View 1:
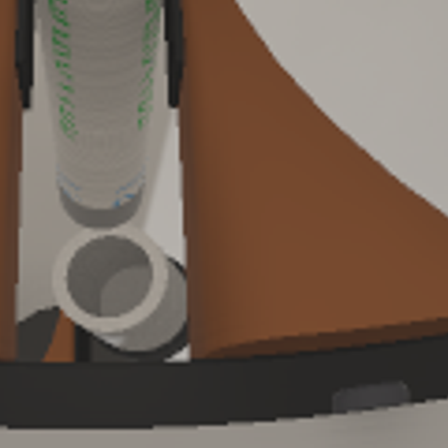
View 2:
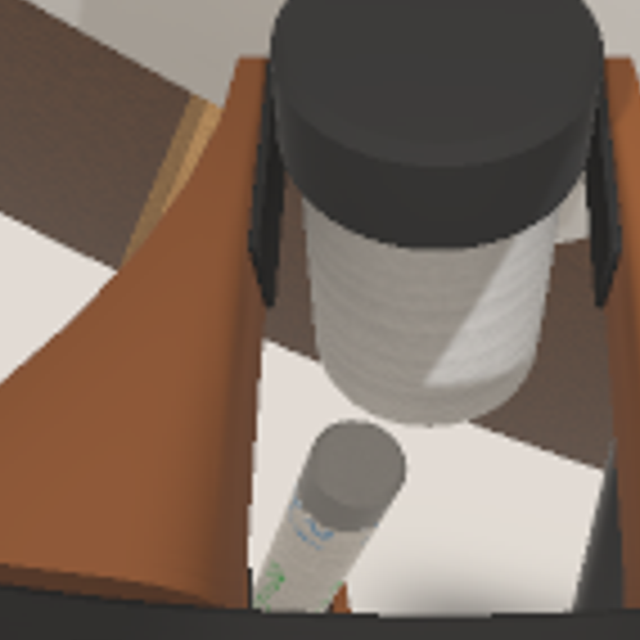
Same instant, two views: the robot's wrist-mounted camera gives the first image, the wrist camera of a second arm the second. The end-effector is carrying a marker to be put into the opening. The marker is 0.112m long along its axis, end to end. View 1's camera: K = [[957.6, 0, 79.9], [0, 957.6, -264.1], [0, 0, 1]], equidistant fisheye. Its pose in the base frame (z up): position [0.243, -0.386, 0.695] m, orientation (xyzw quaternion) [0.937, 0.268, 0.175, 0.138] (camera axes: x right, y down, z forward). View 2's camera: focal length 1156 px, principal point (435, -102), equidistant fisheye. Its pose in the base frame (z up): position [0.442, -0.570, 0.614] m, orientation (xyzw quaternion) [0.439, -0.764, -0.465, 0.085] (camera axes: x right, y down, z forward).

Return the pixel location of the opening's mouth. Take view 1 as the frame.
(109, 276)

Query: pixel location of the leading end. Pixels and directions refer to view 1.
(101, 193)

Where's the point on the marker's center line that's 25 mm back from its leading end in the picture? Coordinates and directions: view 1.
(100, 131)

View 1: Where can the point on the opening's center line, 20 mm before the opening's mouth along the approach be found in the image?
(83, 253)

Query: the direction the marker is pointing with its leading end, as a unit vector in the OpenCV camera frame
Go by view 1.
[0.02, 0.73, 0.68]

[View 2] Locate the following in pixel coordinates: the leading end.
(360, 460)

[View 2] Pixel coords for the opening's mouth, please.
(426, 331)

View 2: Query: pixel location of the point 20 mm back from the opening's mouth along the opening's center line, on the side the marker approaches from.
(423, 424)

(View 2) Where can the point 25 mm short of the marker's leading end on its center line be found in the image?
(326, 527)

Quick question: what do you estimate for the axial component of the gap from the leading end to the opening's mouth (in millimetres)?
38.6

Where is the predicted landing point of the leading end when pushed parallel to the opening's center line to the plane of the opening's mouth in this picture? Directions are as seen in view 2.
(350, 294)

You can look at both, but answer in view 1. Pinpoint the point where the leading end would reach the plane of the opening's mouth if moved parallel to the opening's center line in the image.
(147, 249)

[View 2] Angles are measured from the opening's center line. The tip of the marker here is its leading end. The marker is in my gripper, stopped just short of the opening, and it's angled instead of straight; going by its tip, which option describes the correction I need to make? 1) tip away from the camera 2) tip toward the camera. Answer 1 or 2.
1

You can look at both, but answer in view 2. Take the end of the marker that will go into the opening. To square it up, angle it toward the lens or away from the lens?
Away from the lens

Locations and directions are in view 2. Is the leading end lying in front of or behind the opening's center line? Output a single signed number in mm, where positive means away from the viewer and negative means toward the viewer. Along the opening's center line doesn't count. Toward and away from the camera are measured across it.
+4.6

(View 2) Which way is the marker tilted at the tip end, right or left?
Right

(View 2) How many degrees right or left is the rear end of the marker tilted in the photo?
12.9° left.

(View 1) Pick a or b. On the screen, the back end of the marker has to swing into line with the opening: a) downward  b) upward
a

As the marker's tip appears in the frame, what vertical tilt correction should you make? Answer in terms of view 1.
Tip tilted up
